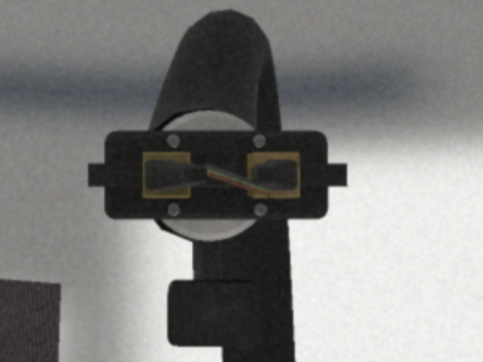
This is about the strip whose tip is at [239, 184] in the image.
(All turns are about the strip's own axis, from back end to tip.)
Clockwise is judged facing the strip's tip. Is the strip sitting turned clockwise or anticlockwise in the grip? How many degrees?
clockwise, 19°
